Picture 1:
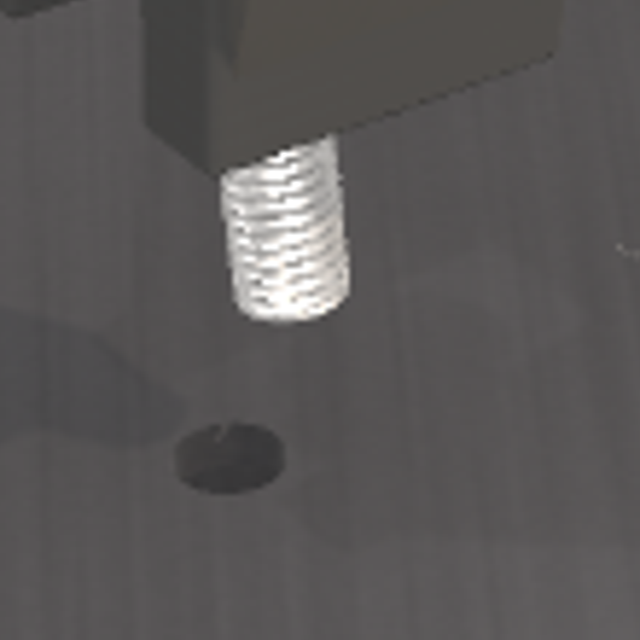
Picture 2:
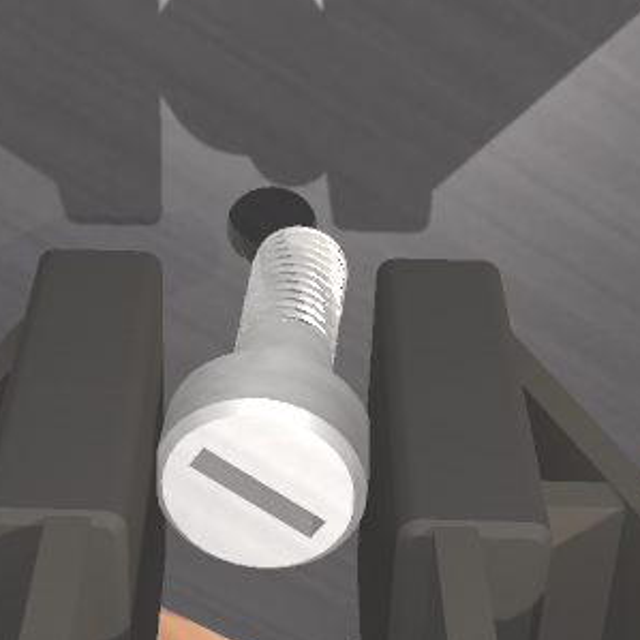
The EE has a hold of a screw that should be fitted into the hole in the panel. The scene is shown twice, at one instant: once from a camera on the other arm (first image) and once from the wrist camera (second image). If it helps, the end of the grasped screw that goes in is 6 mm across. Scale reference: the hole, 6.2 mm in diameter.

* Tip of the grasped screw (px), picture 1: (292, 294)
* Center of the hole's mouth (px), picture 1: (229, 458)
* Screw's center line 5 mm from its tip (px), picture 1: (282, 208)
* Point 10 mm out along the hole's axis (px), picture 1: (220, 300)
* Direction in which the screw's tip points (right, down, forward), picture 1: [0.15, 0.77, 0.62]
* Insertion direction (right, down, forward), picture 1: [0.10, 0.72, 0.68]
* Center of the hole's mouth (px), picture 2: (271, 227)
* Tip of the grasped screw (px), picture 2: (301, 265)
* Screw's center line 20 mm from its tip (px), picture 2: (264, 458)
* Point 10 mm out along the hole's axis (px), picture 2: (269, 306)
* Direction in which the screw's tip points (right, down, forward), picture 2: [0.12, -0.64, 0.76]
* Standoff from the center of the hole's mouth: 0.010 m
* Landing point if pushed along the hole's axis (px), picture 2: (301, 186)
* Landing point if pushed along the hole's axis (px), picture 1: (299, 453)

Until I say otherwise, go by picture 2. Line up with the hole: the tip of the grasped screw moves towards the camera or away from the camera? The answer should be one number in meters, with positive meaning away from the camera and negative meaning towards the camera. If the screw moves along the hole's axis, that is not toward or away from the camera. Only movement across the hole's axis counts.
0.003

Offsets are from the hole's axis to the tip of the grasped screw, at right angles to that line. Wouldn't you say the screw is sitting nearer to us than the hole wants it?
Yes

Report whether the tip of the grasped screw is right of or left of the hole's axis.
Right

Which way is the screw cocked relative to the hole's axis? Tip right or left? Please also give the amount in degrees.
Right, 6°

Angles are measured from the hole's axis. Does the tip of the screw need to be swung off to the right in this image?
No.

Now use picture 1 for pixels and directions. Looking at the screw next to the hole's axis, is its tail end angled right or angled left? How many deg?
Left, 3°
